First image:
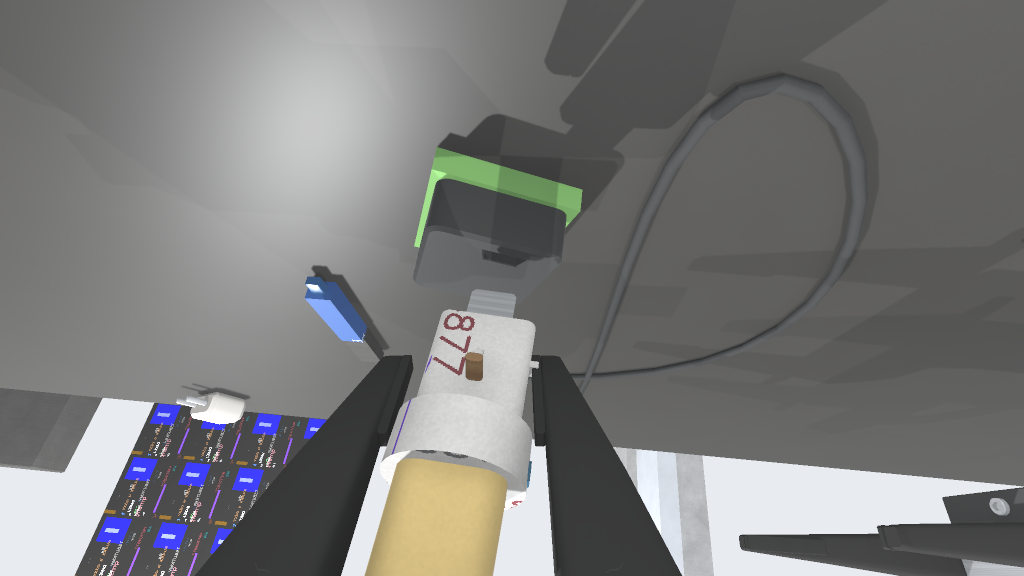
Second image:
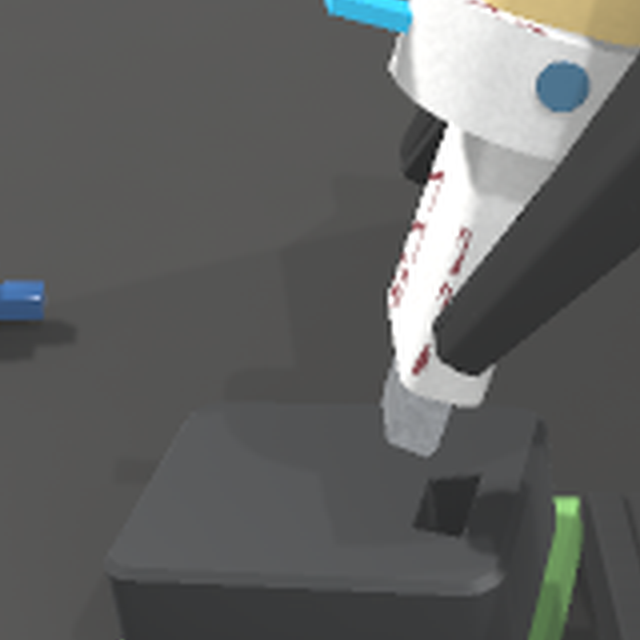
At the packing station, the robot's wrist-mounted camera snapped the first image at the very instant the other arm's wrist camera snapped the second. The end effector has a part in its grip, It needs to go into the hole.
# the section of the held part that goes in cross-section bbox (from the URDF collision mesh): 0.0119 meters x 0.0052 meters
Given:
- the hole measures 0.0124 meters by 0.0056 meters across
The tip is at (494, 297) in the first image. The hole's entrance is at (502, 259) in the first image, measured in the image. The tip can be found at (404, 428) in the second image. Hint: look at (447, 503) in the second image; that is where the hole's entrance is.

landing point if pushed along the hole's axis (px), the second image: (414, 503)
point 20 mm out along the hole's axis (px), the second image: (426, 347)
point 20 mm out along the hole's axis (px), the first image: (491, 329)
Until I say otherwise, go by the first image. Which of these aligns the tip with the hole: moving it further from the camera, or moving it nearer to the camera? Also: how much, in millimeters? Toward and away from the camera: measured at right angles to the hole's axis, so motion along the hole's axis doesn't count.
nearer, 3.6 mm
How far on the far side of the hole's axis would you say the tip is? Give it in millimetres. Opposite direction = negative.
3.6
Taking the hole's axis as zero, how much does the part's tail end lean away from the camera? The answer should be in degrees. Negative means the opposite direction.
-23.9
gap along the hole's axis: 9.8 mm
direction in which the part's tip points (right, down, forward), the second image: [-0.27, 0.88, 0.39]
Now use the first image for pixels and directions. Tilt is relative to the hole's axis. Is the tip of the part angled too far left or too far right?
Too far right
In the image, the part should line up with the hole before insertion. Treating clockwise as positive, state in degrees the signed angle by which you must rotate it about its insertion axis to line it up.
+16.6°
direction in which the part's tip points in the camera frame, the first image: [0.13, -0.70, 0.70]
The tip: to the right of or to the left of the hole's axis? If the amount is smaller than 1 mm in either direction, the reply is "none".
none
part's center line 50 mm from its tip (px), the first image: (453, 478)
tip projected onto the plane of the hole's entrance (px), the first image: (499, 264)
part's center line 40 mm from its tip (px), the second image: (519, 98)
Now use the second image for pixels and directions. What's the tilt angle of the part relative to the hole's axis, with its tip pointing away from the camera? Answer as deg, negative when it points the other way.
-1.1
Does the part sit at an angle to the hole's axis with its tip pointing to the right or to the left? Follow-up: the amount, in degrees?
left, 24.0 degrees
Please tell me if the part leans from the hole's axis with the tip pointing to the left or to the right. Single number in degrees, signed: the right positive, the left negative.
-24.0
